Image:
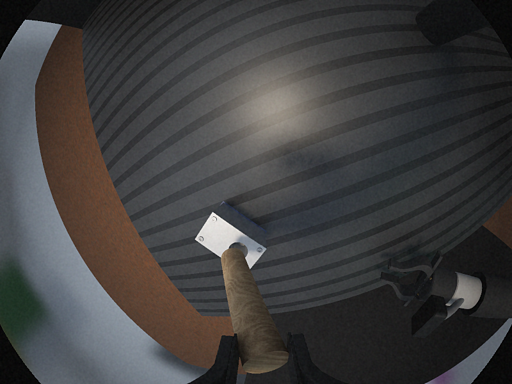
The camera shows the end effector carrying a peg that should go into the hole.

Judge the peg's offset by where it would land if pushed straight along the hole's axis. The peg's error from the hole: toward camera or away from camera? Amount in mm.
Toward camera, 7.0 mm.
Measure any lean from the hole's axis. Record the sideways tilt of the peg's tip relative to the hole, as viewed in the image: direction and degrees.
Left, 15°
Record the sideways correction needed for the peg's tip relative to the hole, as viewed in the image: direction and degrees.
Right, 15°
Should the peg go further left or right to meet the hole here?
right
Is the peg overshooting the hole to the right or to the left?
left
